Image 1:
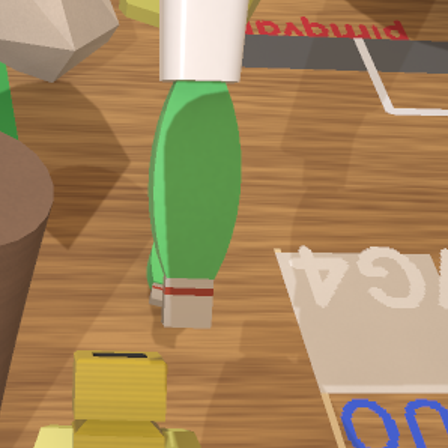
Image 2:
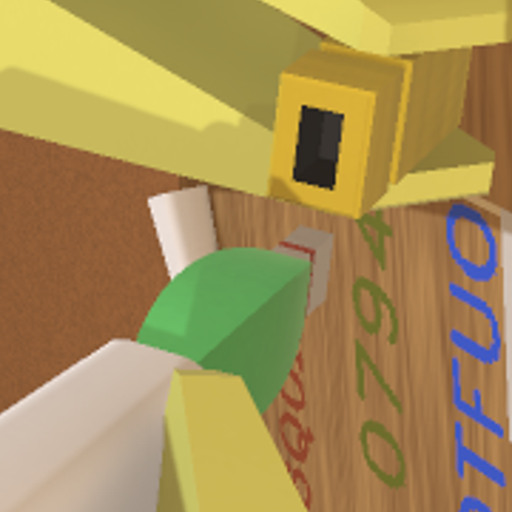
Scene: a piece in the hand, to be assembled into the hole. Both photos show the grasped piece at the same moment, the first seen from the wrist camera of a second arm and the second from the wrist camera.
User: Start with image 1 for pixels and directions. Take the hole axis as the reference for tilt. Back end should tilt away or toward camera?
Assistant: away

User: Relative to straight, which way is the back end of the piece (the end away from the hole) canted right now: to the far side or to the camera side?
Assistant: Camera side

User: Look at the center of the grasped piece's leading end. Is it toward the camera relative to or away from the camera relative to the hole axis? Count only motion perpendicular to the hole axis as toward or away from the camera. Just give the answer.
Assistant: away
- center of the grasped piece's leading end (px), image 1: (185, 326)
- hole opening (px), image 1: (119, 355)
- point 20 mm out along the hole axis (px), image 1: (126, 159)
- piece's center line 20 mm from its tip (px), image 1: (196, 131)
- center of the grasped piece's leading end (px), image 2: (314, 261)
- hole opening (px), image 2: (317, 147)
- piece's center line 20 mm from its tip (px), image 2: (187, 373)
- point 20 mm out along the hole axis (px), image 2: (201, 247)
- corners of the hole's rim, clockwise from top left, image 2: (301, 104), (344, 114), (334, 190), (291, 180)
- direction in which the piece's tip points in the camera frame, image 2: [0.58, -0.32, 0.74]
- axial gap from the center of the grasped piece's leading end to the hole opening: 3 mm
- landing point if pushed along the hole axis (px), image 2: (329, 246)
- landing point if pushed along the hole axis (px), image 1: (184, 354)
